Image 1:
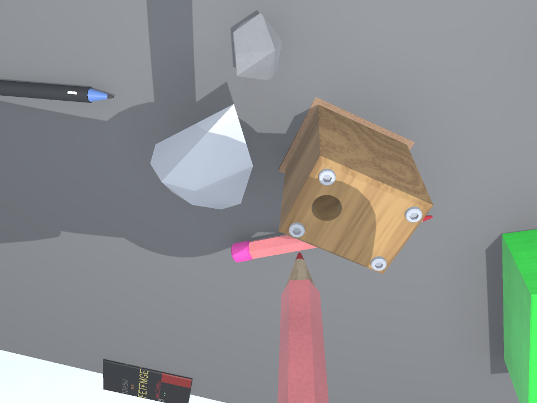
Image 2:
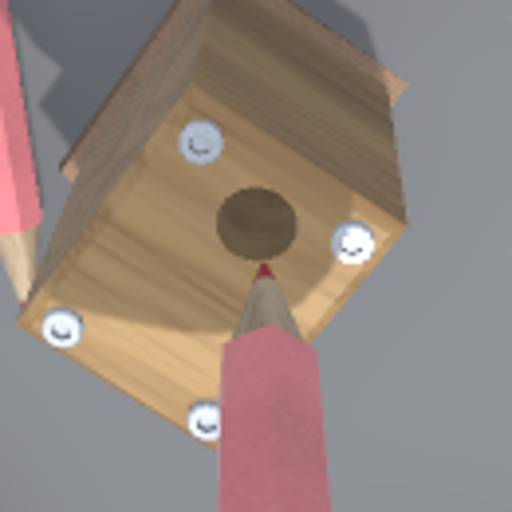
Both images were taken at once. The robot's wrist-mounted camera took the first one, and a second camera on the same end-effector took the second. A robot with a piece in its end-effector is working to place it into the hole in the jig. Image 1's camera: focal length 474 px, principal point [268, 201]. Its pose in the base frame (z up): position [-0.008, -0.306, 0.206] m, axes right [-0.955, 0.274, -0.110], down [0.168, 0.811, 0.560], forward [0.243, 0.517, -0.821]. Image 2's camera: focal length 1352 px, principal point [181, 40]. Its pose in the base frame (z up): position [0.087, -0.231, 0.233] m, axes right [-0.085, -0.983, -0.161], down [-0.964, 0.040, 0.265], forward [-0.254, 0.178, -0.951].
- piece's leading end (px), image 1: [299, 253]
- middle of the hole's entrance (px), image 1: [326, 208]
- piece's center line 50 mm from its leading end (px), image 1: [302, 374]
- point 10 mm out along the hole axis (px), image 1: [327, 222]
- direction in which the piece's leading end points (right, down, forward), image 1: [0.05, -0.45, 0.89]
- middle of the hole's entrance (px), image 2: [256, 224]
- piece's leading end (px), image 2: [264, 266]
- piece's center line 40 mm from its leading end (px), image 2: [271, 498]
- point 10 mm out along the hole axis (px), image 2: [253, 258]
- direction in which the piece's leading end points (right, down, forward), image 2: [0.04, -0.35, 0.94]
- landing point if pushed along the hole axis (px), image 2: [272, 163]
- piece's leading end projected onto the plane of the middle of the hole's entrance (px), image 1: [301, 206]
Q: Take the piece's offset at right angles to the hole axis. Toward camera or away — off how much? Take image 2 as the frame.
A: 9 mm toward the camera.
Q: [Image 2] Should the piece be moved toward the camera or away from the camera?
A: away from the camera
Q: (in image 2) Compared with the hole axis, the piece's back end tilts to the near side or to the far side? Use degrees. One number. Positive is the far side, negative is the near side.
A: 2.2
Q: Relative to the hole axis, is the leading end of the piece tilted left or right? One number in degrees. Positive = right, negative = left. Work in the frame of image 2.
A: -3.1
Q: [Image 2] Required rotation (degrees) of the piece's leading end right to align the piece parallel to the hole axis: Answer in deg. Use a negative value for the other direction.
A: 3.1
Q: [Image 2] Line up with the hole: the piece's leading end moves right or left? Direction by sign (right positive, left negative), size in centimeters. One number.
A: -0.1
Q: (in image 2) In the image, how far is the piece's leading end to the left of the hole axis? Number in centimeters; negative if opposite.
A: -0.1
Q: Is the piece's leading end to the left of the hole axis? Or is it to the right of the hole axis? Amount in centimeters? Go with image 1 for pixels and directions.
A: left, 0.9 cm
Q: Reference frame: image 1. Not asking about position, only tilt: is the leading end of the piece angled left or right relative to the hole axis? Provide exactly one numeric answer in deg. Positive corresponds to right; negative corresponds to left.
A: -2.0
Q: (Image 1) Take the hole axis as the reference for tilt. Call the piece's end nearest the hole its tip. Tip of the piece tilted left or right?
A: Left
